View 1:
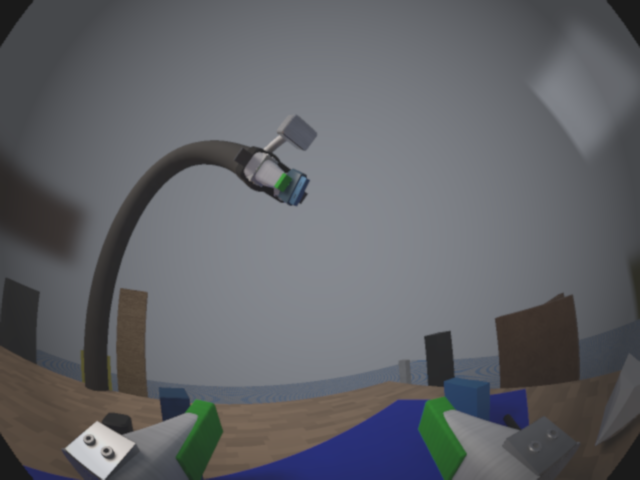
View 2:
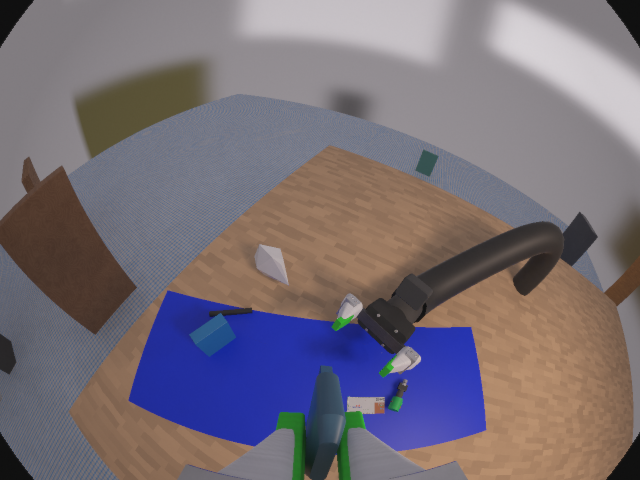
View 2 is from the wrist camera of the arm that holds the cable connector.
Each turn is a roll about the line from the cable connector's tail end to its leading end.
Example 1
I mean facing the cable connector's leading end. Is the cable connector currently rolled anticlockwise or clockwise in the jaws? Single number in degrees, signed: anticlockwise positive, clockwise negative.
10
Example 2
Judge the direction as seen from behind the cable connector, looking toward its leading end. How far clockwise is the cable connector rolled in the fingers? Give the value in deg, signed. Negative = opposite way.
10
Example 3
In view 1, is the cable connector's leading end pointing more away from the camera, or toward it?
toward
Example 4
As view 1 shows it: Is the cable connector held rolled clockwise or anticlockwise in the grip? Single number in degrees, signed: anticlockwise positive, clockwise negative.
10
